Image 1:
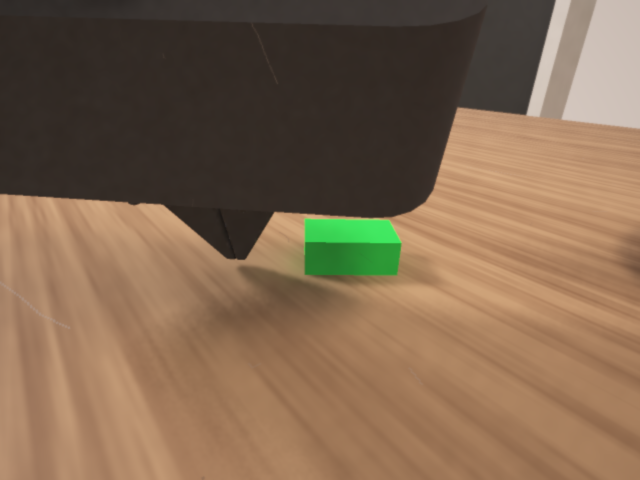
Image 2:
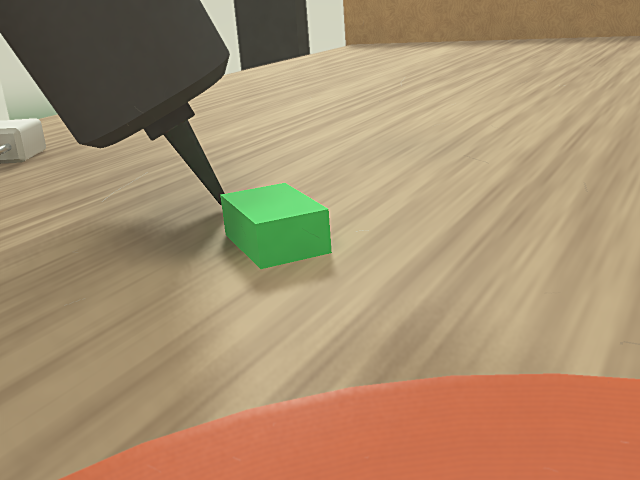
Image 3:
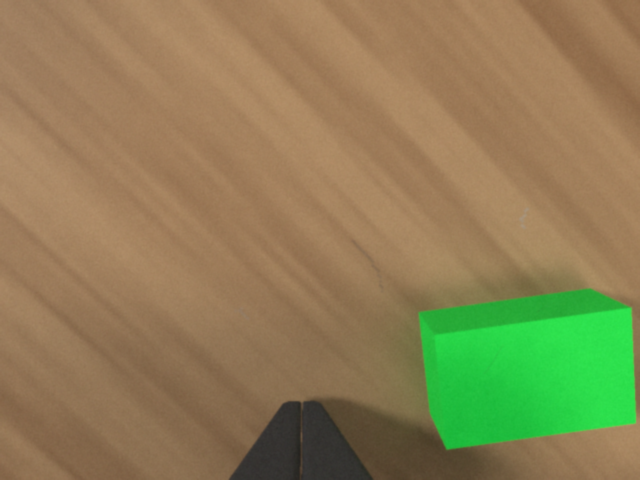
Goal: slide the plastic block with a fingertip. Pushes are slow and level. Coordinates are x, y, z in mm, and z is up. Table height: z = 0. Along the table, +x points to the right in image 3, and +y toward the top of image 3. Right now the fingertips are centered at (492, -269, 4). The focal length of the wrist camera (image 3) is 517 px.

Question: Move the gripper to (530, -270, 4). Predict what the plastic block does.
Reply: It slides, and turns counterclockwise by about 25° (seen from above).
